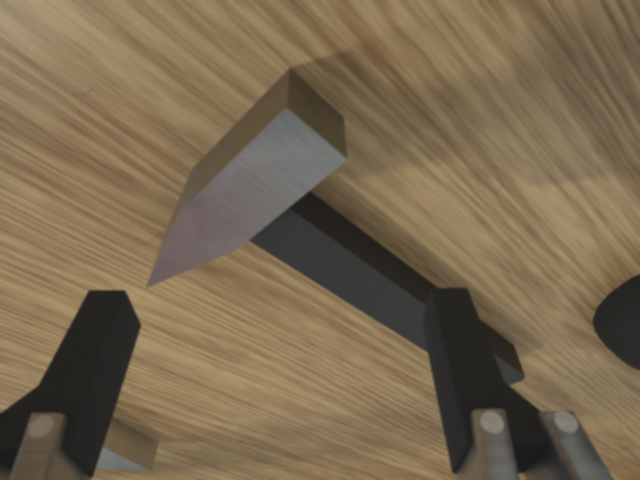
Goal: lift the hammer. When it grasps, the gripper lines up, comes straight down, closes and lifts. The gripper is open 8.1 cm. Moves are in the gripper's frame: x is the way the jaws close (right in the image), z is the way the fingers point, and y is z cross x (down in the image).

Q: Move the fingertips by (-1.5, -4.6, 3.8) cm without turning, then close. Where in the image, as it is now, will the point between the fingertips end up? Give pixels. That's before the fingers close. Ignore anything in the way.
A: (219, 86)

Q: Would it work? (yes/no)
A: no
